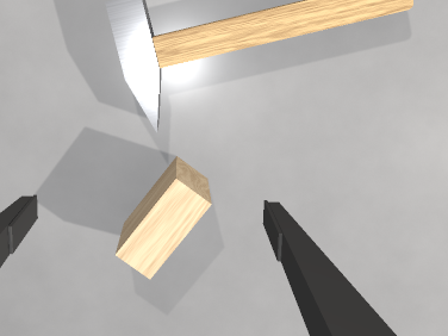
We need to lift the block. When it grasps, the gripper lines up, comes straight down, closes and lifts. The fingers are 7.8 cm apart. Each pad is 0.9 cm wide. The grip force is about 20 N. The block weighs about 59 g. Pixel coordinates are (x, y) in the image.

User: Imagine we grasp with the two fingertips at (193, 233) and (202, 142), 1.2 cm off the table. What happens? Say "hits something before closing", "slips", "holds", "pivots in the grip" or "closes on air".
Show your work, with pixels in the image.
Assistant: Way in: clear.
The fingers overlap it by 2.8 cm from their tips.
They meet a corner or a slope.
That's too steep for friction to hold.
Answer: slips
